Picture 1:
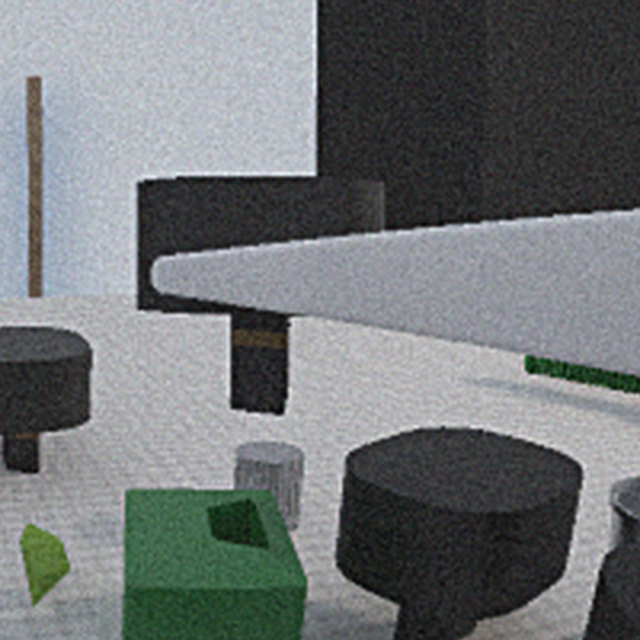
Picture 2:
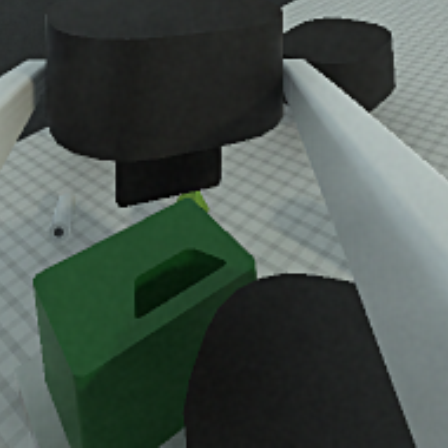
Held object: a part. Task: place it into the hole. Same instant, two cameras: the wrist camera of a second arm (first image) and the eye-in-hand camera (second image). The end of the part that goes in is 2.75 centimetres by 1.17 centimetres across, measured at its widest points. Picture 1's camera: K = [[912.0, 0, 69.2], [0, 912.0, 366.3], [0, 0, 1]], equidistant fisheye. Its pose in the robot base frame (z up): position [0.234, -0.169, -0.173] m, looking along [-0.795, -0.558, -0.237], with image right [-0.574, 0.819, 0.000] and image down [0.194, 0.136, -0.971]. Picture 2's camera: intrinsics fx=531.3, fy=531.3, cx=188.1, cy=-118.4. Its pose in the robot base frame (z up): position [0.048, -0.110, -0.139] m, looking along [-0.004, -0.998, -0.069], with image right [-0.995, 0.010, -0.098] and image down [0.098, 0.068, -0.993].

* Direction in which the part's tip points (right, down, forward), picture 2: [0.01, 1.00, 0.00]
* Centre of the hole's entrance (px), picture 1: x=235, y=522
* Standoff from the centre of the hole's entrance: 27.8 mm
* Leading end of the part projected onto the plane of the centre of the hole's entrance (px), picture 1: x=251, y=525
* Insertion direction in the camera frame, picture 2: [0.10, 0.99, 0.07]
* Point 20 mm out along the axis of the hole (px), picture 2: x=165, y=204
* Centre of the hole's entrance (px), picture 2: x=173, y=275
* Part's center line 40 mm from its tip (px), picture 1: x=262, y=213

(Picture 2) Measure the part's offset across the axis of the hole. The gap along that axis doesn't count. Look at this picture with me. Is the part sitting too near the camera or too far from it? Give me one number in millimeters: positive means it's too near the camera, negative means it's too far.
+3.8 mm

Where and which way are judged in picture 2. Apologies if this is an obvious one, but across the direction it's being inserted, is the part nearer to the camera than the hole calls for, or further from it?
nearer
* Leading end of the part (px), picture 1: x=259, y=404
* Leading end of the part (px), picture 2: x=164, y=185

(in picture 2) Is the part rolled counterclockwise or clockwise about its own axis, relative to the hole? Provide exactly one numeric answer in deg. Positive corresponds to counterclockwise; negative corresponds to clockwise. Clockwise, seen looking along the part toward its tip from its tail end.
-12

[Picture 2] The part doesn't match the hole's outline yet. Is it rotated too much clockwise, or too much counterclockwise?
It's rotated too much clockwise.

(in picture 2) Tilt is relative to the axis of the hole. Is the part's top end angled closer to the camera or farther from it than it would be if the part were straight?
It's angled farther from the camera.
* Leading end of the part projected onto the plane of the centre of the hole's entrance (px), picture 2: x=175, y=287
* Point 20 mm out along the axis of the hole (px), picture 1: x=240, y=437

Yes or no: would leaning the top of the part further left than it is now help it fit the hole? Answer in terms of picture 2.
yes
